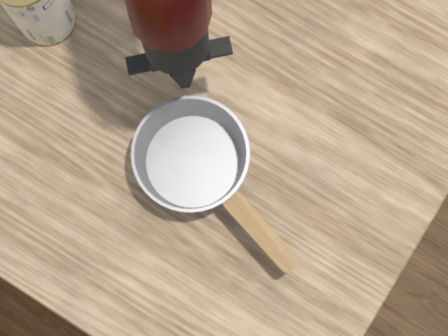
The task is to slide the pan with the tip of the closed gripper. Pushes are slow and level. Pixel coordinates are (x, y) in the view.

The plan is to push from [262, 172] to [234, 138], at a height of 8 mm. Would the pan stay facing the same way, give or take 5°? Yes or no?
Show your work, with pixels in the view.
In the view, it goes mostly up.
The center of mass is at [196, 163].
The push's line passes right of the center of mass.
Pushing up, right of the center of mass, turns it counterclockwise.
Answer: No
